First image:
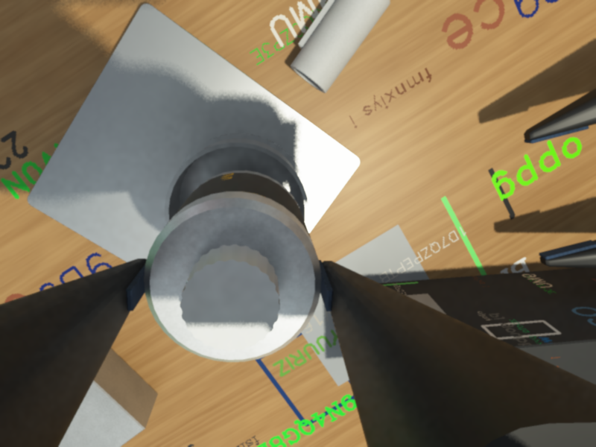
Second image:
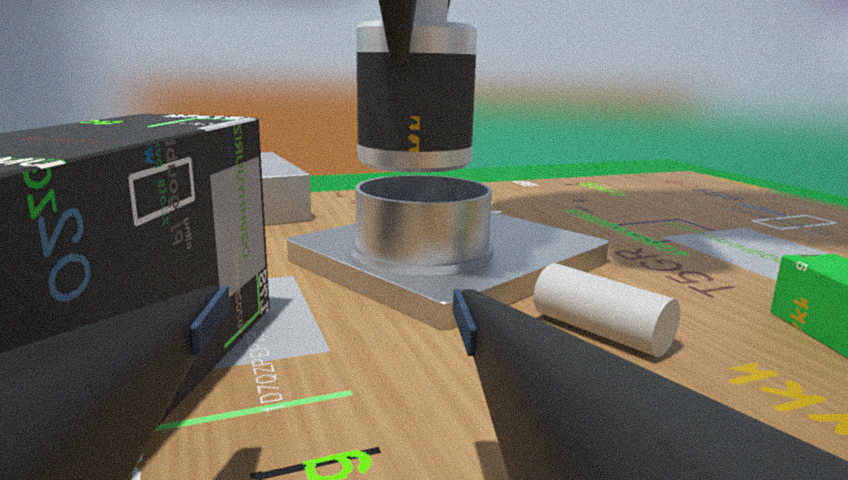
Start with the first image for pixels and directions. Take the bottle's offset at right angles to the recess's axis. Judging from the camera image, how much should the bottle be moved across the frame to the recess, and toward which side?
2.2 mm toward the left
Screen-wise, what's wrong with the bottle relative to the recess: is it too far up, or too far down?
It's too far down on the screen.
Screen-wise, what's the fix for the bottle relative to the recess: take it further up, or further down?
Take it further up on the screen.
